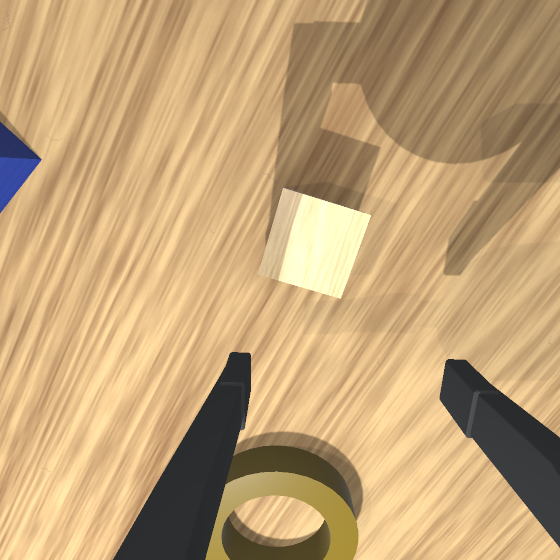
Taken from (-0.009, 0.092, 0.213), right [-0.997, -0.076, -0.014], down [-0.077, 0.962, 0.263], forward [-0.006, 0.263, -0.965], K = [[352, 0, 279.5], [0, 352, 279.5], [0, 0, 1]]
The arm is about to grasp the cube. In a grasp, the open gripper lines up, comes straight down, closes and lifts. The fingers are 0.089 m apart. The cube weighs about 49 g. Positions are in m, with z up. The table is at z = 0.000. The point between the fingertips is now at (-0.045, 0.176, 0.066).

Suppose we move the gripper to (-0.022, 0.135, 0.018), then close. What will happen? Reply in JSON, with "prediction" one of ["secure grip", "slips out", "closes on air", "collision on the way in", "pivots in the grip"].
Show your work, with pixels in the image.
Open fingertips: (222, 261) and (379, 266)
Their height above the table: 0.018 m
Way in: clear.
The fingers overlap it by 0.026 m from their tips.
Width at the pads: 0.047 m
Once gripped, the pads press on it about 5° from head-on.
Weight: about 49 g
Center of mass: (310, 238), 0.016 m horizontally from the middle of where it's gripped
The pads can hold that.
Answer: {"prediction": "secure grip"}

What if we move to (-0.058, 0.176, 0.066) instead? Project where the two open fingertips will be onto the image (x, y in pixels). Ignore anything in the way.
(279, 375) and (470, 381)

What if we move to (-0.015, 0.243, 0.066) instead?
(186, 485) and (359, 491)

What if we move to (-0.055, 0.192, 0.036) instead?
(273, 373) and (432, 378)

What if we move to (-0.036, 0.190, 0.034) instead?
(240, 365) and (398, 370)

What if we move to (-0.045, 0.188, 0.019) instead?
(257, 350) and (404, 355)

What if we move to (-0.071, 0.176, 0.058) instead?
(306, 368) and (489, 374)

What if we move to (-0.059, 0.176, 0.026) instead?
(282, 339) and (437, 344)
